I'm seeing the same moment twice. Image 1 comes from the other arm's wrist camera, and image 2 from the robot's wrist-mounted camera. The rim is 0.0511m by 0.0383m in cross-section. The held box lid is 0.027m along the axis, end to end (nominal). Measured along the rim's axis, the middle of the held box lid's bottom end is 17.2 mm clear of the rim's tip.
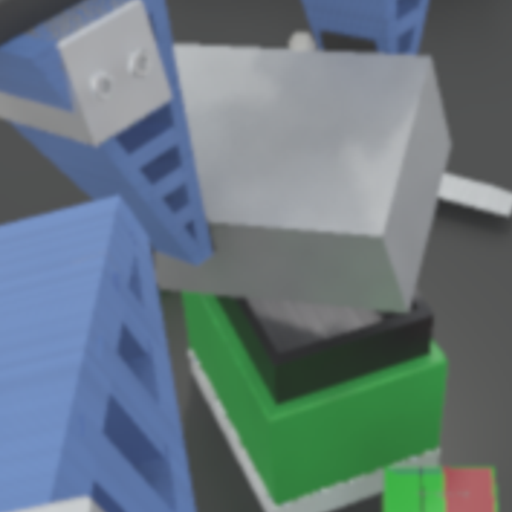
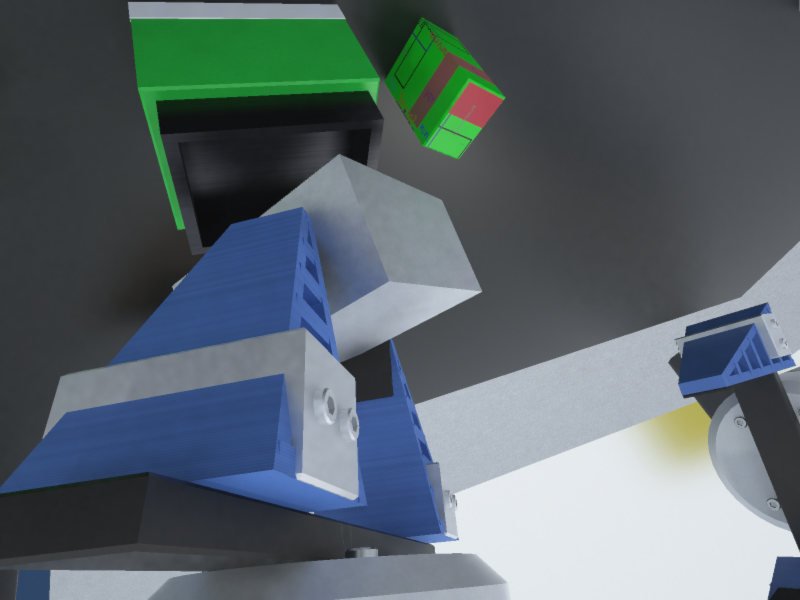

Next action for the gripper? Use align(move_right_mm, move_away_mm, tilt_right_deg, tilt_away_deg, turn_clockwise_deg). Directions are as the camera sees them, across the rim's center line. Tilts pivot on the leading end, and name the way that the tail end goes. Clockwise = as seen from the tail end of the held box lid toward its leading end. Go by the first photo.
align(0.1, 3.9, 14, 11, 50)
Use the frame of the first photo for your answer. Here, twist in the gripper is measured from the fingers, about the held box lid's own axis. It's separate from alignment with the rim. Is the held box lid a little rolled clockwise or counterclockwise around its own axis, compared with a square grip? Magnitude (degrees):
counterclockwise, 24 degrees
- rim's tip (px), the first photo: [308, 264]
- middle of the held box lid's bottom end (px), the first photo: [306, 217]
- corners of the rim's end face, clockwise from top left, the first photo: [188, 216], [338, 174], [434, 314], [274, 366]
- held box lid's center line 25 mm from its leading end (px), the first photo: [274, 140]
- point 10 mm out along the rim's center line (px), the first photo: [307, 230]
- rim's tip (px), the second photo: [283, 190]
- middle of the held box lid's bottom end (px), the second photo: [312, 240]
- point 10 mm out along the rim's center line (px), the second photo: [291, 217]
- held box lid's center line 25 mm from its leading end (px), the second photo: [345, 332]
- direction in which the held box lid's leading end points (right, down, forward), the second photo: [-0.35, -0.90, 0.25]
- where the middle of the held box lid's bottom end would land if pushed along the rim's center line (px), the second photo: [296, 194]
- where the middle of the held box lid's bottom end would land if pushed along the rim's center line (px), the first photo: [308, 276]
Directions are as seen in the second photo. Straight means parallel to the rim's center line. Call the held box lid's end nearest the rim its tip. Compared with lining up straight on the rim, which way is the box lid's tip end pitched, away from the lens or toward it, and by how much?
Toward the lens, 18°
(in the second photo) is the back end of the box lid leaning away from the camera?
yes
